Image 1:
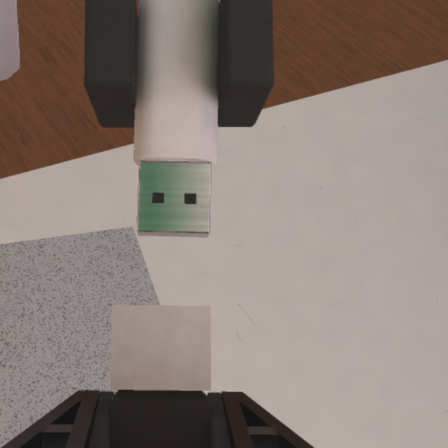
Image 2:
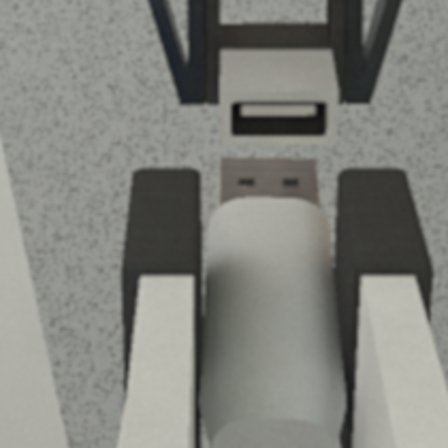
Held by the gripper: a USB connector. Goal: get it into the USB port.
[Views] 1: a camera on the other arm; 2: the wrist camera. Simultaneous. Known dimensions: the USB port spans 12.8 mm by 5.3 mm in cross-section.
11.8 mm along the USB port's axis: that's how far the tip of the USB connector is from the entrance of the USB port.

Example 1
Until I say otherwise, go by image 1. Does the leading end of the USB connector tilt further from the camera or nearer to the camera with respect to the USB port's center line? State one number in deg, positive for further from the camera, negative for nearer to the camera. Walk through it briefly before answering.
Leading end at (173, 234)
30 mm back along its center line: (177, 63)
If it were straight, that would be at (175, 60)
The difference has a component of 2.3 px further from the camera
At about 2.08 px/mm, that's 2.3 / 2.08 = 1.1 mm
Its rear end leans asin(1.1 / 30) = 2° that way, so its leading end points nearer to the camera
So: -2

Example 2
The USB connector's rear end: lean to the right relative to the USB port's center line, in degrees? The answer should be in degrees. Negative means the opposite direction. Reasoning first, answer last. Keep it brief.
Leading end at (173, 234)
30 mm back along its center line: (177, 63)
If it were straight, that would be at (175, 60)
The difference has a component of 2.7 px to the right
At about 5.81 px/mm, that's 2.7 / 5.81 = 0.5 mm
Its rear end leans asin(0.5 / 30) = 1° that way, so its leading end points to the left
So: 1

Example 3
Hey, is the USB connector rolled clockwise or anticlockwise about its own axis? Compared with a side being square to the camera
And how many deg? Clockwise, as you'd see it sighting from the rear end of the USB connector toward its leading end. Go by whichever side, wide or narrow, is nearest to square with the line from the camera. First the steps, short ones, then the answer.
Across its leading end, its midline runs from (137, 233) to (209, 235)
Square to the camera, that would run from (137, 233) to (209, 235)
So it's rolled about 0°
So: 0°

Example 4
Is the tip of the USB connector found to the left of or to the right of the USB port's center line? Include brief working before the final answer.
Leading end at (173, 234), USB port at (161, 305)
Gap along the axis ≈ 11.8 mm
Pushed straight in, it lands at (172, 306)
Its miss has a component of 11.0 px to the right
Scale that way ≈ 6.14 px/mm
Offset = 11.0 / 6.14 = 1.8 mm
So: right

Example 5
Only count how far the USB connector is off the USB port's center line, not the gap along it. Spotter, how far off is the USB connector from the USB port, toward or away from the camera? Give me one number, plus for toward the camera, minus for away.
-1.2 mm

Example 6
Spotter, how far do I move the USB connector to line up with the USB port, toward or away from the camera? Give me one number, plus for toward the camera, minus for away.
+1.2 mm

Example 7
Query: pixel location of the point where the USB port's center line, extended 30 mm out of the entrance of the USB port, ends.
(163, 125)

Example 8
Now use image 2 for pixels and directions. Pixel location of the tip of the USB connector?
(267, 172)

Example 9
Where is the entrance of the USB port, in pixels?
(278, 119)

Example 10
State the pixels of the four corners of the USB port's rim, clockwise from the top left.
(230, 101), (327, 101), (326, 136), (230, 136)

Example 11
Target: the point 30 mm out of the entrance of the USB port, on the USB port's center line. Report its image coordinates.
(288, 246)

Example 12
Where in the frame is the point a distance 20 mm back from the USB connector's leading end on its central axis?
(269, 270)

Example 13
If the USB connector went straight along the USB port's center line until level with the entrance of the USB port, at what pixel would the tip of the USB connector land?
(265, 127)

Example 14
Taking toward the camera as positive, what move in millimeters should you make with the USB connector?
1.1 mm

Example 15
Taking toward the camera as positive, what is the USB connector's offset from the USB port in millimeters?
-1.1 mm
